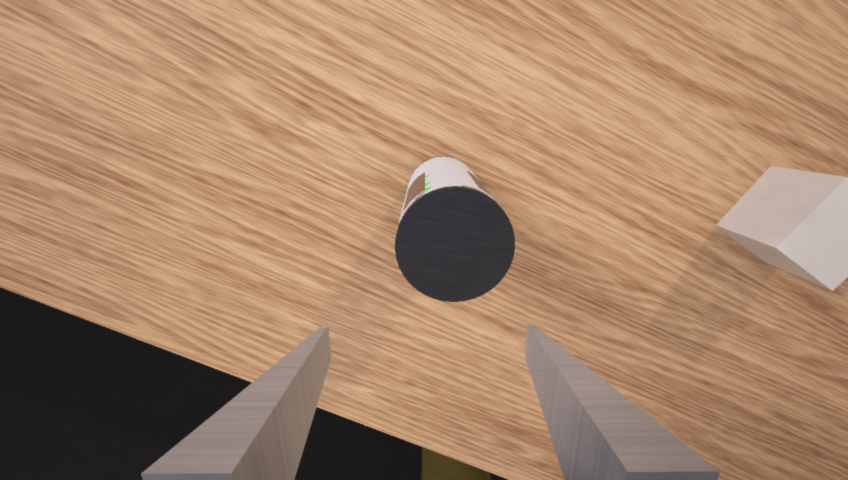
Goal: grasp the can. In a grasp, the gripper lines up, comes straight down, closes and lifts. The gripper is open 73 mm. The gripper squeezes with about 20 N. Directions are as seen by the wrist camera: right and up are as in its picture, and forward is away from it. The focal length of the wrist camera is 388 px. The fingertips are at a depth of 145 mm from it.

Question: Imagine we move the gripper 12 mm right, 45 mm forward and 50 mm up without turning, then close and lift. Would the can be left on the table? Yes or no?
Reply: No
